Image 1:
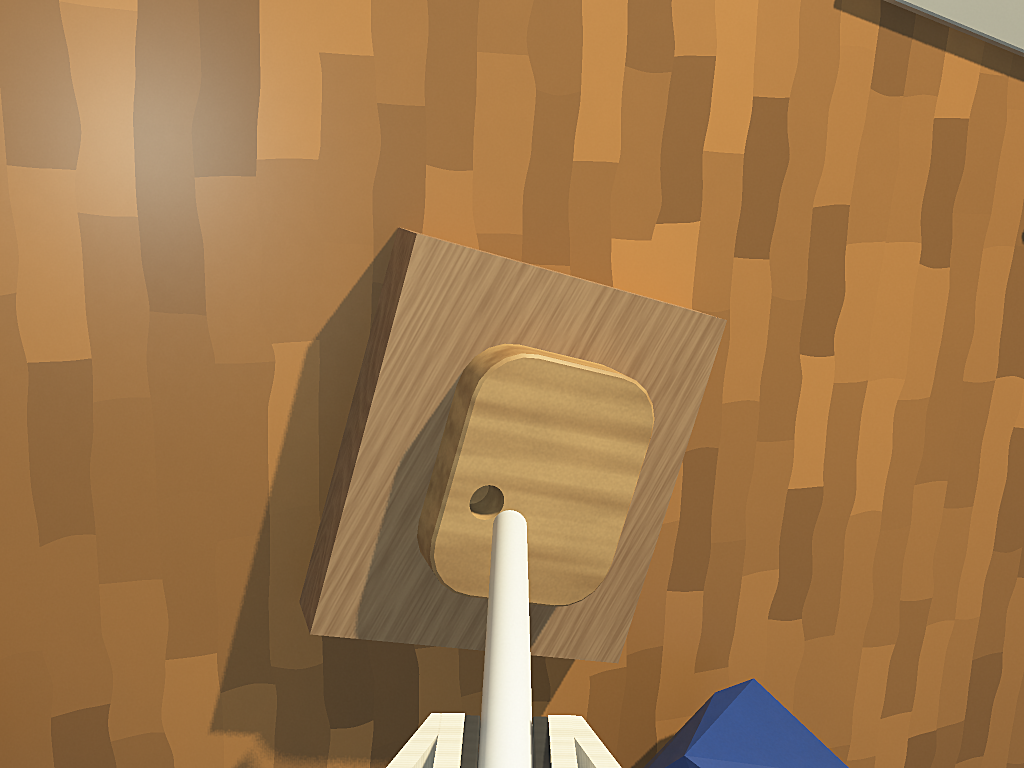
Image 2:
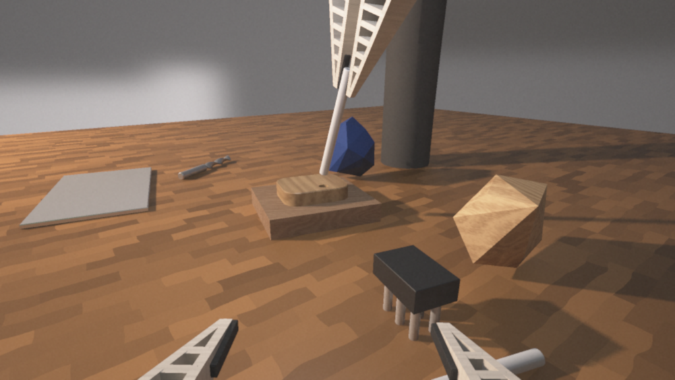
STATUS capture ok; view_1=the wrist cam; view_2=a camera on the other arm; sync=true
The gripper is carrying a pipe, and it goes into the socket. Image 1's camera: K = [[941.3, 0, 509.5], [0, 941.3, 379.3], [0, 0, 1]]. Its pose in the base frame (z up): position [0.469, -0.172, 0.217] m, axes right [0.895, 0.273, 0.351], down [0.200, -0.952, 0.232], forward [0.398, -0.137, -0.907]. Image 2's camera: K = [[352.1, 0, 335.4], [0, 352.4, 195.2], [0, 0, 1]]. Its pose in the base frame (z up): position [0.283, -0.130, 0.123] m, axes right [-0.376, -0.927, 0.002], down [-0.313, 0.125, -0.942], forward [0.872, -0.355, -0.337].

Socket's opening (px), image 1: (487, 502)
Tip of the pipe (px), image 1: (509, 526)
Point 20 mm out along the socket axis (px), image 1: (518, 536)
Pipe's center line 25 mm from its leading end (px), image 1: (508, 577)
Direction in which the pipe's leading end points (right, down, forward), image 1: [0.01, -0.24, 0.97]
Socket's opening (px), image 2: (323, 186)
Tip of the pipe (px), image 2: (323, 172)
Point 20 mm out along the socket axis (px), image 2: (323, 163)
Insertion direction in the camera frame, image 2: [0.00, 0.94, 0.34]
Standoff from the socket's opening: 11.1 mm
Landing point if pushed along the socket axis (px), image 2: (323, 185)
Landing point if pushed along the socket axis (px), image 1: (492, 507)
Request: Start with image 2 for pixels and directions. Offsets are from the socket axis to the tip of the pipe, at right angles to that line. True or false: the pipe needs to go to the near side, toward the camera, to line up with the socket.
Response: True
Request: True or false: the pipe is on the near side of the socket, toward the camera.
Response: False
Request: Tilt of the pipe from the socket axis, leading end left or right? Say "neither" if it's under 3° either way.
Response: Left
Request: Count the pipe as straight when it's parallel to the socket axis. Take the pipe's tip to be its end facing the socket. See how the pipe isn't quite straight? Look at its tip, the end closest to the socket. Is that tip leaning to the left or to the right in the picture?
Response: Left
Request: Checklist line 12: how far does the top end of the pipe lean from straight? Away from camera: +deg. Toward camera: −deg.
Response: -17°
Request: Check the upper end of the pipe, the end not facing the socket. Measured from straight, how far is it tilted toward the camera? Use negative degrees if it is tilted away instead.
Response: 17°
